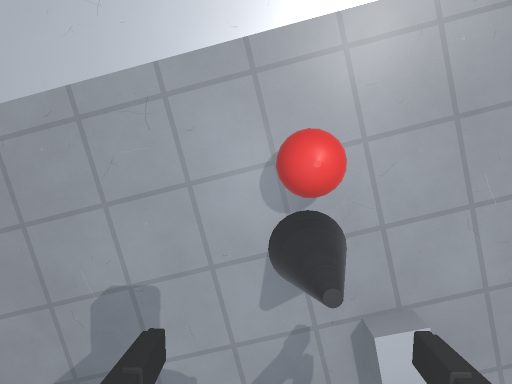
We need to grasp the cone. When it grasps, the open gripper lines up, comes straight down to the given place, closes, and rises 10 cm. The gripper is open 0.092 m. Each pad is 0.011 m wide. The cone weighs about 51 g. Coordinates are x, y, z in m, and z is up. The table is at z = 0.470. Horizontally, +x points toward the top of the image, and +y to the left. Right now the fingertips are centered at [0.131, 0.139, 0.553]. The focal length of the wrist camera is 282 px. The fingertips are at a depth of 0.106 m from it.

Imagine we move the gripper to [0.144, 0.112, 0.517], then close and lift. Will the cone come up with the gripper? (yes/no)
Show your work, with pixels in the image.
Open fingertips: [242, 273] and [430, 274]
Their height above the table: 0.047 m
Way in: clear.
The fingers overlap it by 0.020 m from their tips.
Width at the pads: 0.021 m
Once gripped, the pads press on it about 20° from head-on.
Weight: about 51 g
Center of mass: [312, 259], 0.003 m horizontally from the middle of where it's gripped
The pads can hold that.
Answer: yes
